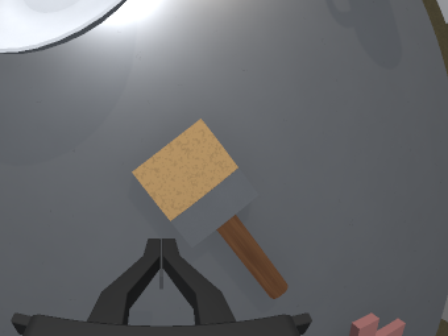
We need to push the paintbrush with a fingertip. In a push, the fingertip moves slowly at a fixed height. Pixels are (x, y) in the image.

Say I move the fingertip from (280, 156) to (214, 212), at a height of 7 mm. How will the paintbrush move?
It slides along with almost no turn.
